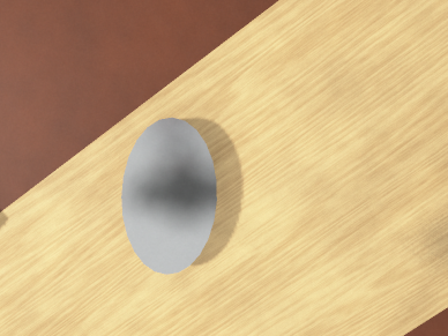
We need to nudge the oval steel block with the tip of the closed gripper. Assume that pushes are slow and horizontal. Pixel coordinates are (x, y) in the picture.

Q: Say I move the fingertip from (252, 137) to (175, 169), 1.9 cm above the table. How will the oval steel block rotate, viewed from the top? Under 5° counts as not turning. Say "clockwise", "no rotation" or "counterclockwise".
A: counterclockwise
